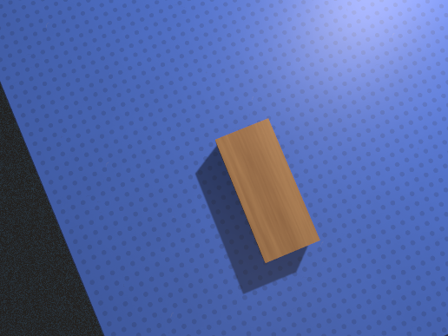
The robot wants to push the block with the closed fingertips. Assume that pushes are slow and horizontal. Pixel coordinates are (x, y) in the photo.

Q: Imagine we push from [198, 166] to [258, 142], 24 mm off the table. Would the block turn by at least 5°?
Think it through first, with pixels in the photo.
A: In the photo, it goes mostly right.
The center of mass is at [265, 189].
The push's line passes above the center of mass.
Pushing right, above the center of mass, turns it clockwise.
Answer: Yes
